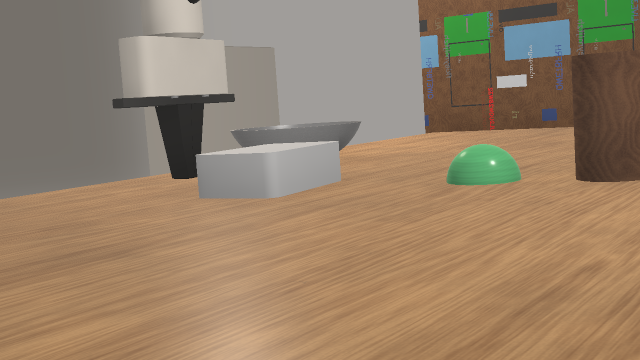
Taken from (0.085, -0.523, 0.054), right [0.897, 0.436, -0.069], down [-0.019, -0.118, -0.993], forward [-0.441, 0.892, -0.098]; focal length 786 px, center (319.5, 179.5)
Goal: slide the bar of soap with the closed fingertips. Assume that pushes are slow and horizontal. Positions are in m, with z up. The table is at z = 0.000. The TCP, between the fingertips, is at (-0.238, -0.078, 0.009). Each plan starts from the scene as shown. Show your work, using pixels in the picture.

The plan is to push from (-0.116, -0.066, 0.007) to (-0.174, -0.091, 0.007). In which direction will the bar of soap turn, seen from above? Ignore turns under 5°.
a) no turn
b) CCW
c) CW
Center of mass: (271, 168)
Path: (354, 174) to (256, 181)
Looking along the push, its line passes 0.015 m left of the center of mass.
Pushing on the left turns it clockwise.
Answer: c

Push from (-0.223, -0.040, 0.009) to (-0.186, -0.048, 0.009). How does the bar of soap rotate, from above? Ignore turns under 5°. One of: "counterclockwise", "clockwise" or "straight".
Center of mass: (271, 168)
Path: (233, 171) to (272, 171)
Looking along the push, its line passes 0.021 m left of the center of mass.
Pushing on the left turns it clockwise.
Answer: clockwise

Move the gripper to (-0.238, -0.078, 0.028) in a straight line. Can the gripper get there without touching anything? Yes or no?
Path of the gripper's tip: (186, 178) to (183, 150)
Height above the table: 0.009 m to 0.028 m
Nothing is in the way.
Answer: Yes

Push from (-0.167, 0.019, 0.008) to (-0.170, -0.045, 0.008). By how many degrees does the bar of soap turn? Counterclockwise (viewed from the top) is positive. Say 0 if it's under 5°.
Center of mass: (271, 168)
Path: (336, 163) to (294, 172)
Looking along the push, its line passes 0.001 m left of the center of mass.
That leaves almost no lever to turn it.
Answer: 0

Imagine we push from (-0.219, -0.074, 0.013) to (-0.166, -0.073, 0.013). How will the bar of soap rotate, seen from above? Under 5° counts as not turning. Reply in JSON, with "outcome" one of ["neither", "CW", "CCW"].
Center of mass: (271, 168)
Path: (212, 170) to (280, 168)
The line of the push goes through the center of mass.
That leaves almost no lever to turn it.
Answer: {"outcome": "neither"}

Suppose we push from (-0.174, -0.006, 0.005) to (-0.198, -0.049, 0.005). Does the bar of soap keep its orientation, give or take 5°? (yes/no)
Center of mass: (271, 168)
Path: (314, 170) to (256, 177)
Looking along the push, its line passes 0.035 m right of the center of mass.
Pushing on the right turns it counterclockwise.
Answer: no

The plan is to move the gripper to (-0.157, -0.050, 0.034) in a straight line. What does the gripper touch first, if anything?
Path of the gripper's tip: (186, 178) to (305, 134)
Height above the table: 0.009 m to 0.034 m
After 0.033 m, a finger hits the bar of soap at (230, 149).
Answer: The bar of soap

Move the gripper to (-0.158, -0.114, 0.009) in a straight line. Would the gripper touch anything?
Path of the gripper's tip: (186, 178) to (259, 182)
Height above the table: 0.009 m to 0.009 m
After 0.031 m, a finger hits the bar of soap at (208, 153).
Answer: Yes.
